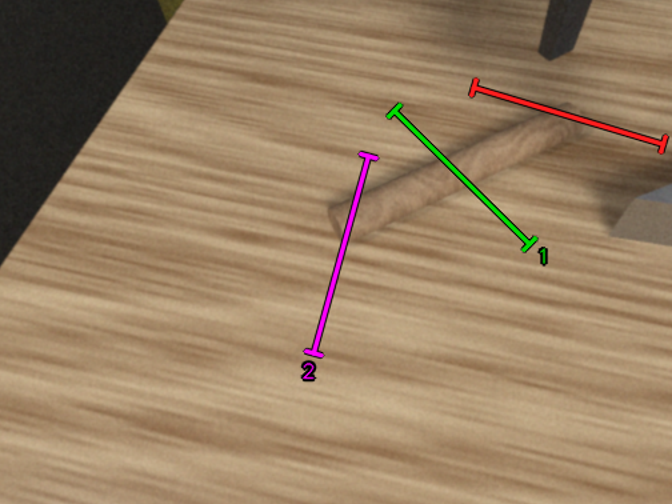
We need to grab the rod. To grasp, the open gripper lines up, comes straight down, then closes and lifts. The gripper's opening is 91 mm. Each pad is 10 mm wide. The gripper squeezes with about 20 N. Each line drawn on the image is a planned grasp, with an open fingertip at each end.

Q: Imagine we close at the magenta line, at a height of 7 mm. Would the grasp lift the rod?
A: No.
